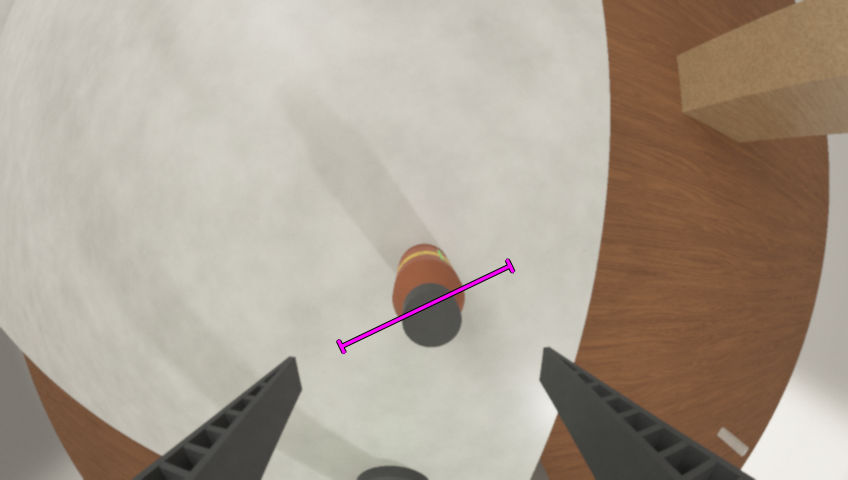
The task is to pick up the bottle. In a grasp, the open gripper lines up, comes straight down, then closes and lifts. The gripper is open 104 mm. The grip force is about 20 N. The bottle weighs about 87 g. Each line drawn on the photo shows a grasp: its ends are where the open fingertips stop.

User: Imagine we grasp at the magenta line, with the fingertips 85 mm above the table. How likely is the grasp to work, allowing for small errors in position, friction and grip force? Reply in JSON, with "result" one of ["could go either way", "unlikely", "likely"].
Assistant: {"result": "likely"}
